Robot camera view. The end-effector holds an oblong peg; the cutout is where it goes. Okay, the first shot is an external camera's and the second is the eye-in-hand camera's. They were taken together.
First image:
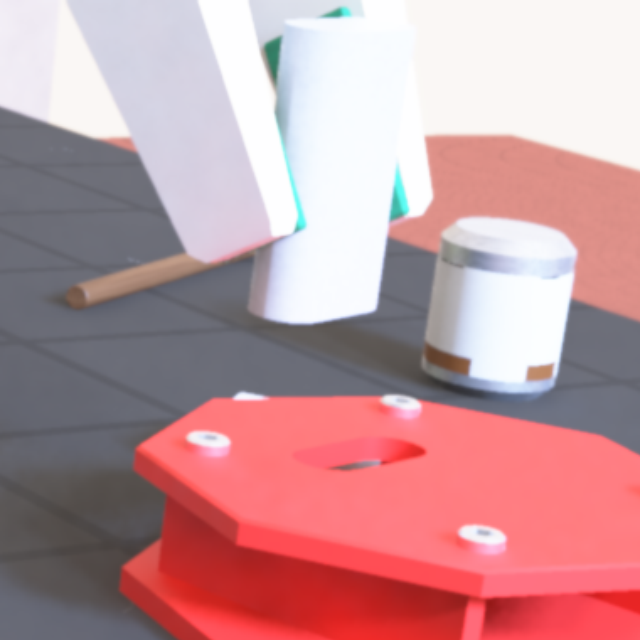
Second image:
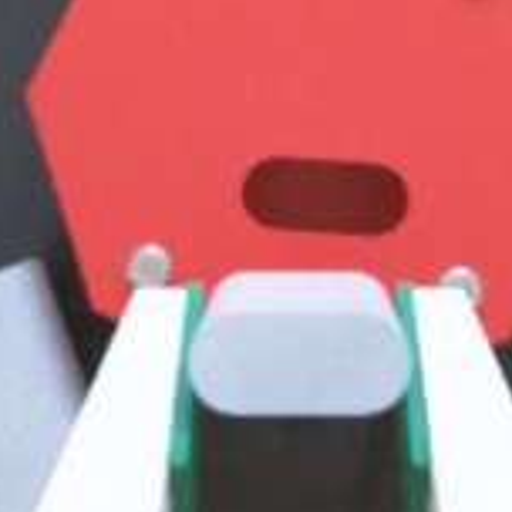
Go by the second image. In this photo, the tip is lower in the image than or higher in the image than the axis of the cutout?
lower
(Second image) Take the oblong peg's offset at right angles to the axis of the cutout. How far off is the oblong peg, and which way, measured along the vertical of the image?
10.8 mm toward the bottom
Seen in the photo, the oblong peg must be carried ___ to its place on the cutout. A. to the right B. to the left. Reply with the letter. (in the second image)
A
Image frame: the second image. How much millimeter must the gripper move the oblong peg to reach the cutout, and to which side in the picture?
2.9 mm to the right
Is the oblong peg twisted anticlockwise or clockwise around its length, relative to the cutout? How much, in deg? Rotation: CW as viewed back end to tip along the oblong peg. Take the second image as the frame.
anticlockwise, 4.0°
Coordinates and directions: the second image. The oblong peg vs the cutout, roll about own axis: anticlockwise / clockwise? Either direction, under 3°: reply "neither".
anticlockwise
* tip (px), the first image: (312, 308)
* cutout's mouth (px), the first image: (360, 453)
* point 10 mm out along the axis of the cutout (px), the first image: (372, 366)
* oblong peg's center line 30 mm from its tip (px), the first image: (348, 39)
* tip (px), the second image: (299, 312)
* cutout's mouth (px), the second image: (325, 197)
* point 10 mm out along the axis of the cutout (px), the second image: (326, 203)
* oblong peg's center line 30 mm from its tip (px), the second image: (299, 360)
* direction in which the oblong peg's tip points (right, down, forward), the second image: [0.00, 0.14, 0.99]
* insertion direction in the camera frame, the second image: [0.00, 0.14, 0.99]
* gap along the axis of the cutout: 13.7 mm
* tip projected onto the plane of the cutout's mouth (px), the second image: (299, 296)
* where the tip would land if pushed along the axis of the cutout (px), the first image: (296, 425)
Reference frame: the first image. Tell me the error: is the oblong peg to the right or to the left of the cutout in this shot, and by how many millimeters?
To the left, 7.5 millimeters
